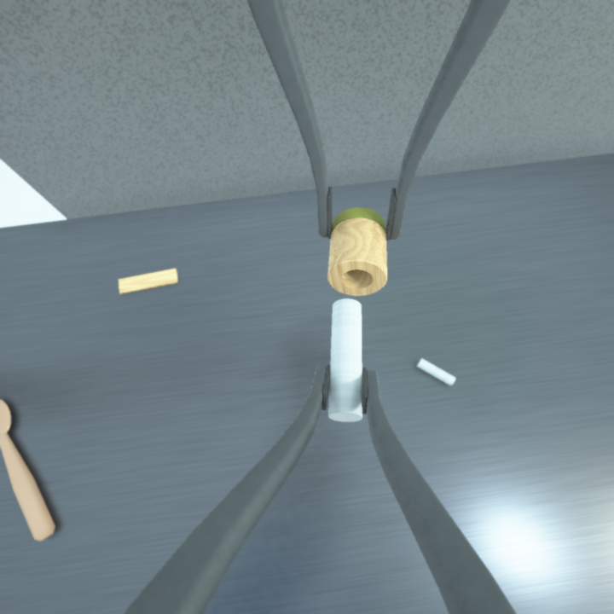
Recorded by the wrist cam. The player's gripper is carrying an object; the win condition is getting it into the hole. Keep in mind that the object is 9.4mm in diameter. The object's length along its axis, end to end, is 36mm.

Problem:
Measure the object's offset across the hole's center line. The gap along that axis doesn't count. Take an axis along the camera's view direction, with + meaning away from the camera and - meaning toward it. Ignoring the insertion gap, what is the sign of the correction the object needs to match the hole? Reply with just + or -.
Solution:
-

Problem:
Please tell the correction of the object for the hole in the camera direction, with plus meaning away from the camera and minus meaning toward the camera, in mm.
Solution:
-4.1 mm

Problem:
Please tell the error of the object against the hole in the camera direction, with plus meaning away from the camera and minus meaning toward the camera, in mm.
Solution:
+4.1 mm

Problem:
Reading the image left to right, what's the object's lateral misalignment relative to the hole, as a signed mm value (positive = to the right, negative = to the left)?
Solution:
-3.0 mm

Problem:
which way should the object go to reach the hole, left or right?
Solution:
right

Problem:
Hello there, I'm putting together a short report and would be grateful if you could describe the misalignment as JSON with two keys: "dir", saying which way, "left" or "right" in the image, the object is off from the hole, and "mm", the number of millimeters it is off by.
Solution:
{"dir": "left", "mm": 3.0}

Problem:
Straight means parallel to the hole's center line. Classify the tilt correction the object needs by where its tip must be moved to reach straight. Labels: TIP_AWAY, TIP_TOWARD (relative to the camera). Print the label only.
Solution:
TIP_AWAY

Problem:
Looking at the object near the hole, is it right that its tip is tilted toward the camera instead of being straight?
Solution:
Yes

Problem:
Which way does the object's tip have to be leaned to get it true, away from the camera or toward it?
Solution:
Away
